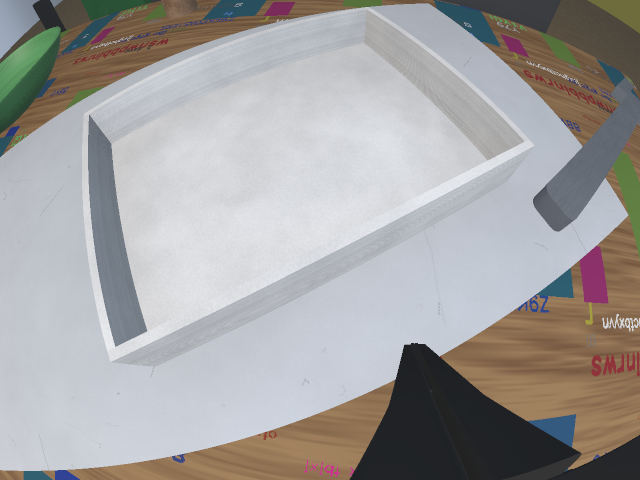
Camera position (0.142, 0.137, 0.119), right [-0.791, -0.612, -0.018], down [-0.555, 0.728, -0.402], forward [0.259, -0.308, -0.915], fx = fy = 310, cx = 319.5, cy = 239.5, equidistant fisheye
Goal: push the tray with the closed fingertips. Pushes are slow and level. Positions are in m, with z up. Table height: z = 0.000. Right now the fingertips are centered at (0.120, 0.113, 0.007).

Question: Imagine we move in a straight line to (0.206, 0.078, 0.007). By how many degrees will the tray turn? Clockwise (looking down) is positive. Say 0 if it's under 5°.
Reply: 0

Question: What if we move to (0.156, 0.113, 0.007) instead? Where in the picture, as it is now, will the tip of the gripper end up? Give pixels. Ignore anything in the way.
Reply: (335, 295)
